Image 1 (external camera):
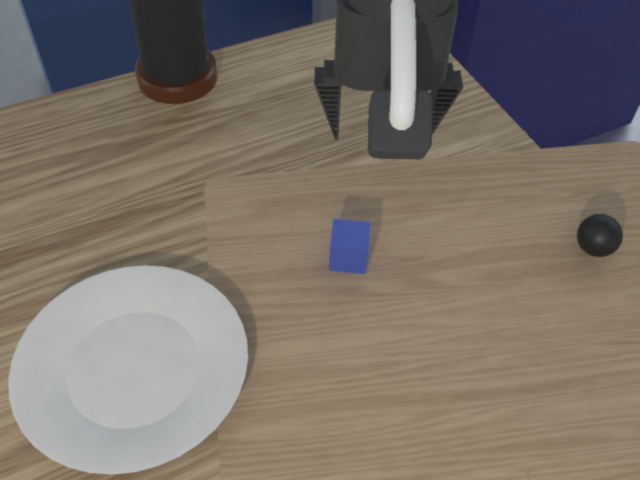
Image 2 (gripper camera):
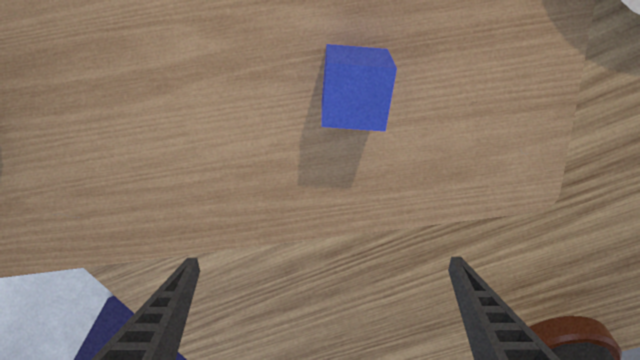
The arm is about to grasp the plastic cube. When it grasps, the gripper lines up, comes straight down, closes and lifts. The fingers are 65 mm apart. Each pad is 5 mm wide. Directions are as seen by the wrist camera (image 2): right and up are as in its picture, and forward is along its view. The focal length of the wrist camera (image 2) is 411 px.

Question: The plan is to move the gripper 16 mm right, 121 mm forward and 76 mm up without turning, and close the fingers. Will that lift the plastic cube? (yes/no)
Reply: yes

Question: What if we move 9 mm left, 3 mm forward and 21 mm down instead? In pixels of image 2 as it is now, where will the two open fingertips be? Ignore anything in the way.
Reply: (170, 340) and (413, 339)

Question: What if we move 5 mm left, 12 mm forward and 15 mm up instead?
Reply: (193, 204) and (418, 203)

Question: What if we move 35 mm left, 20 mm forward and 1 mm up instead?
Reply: (104, 247) and (315, 246)

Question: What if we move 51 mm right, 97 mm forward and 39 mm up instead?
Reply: (359, 145) and (491, 145)
